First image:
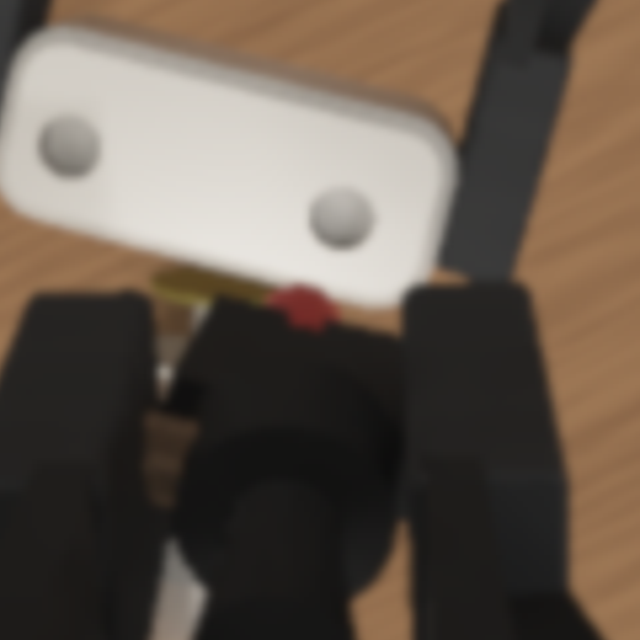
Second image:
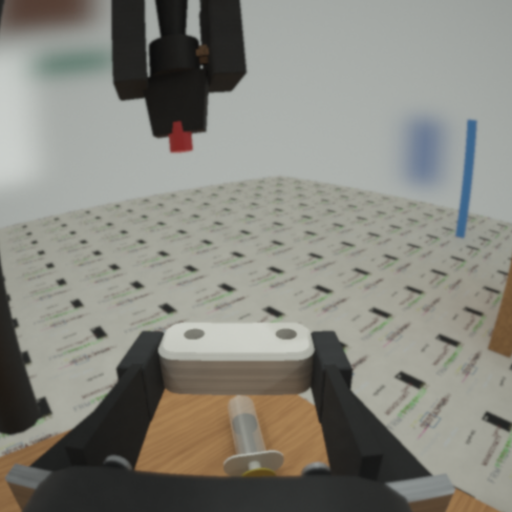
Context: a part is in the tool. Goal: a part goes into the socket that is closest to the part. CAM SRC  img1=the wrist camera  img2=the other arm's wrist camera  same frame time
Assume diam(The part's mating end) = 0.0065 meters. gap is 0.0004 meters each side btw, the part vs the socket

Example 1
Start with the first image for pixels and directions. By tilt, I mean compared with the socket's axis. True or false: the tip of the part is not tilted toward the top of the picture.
False

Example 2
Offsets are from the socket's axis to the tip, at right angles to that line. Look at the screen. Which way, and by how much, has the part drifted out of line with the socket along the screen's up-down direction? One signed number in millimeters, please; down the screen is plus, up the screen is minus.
-5.1 mm

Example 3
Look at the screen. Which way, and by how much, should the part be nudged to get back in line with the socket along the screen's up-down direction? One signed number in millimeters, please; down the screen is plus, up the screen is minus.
+5.1 mm

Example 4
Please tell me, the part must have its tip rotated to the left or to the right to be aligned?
To the right.

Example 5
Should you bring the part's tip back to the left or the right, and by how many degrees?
The right, 3°

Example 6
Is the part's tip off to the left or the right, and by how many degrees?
The left, 3°
